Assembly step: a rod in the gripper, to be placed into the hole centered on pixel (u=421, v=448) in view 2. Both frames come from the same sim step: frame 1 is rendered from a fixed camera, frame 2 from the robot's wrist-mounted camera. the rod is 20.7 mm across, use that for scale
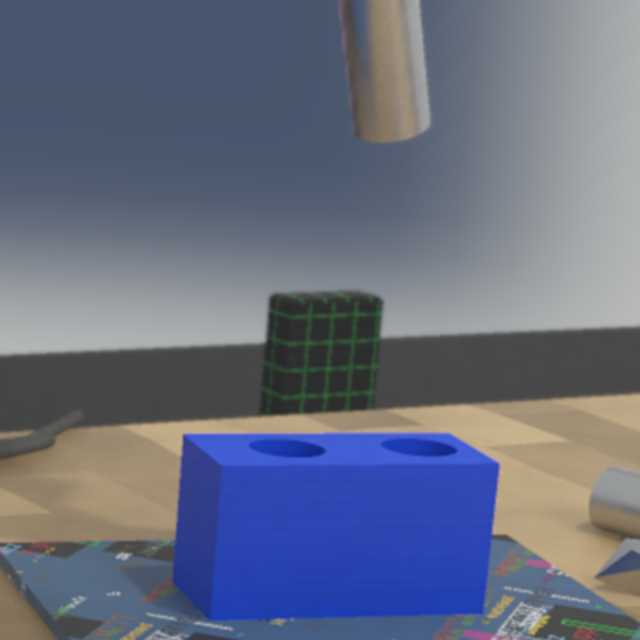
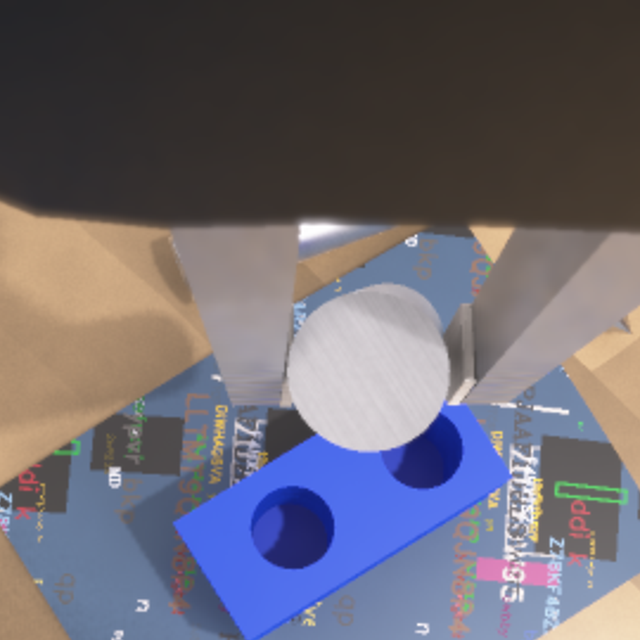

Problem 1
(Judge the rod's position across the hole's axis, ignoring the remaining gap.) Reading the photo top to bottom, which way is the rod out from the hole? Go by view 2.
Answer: Toward the top
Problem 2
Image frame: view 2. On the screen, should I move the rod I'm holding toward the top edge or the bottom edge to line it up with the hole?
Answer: bottom
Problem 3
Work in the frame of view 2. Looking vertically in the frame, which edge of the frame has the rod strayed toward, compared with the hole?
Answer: The top edge
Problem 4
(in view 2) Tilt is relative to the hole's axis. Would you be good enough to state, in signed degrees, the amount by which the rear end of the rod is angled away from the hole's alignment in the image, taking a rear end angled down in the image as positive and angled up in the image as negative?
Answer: +18°
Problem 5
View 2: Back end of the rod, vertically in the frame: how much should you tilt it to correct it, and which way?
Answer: 18°, up
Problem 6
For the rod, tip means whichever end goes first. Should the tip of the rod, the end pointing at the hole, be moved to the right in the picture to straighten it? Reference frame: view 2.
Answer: No
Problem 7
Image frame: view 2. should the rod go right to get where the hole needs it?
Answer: yes
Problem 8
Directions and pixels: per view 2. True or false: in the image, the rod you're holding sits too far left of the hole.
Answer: True
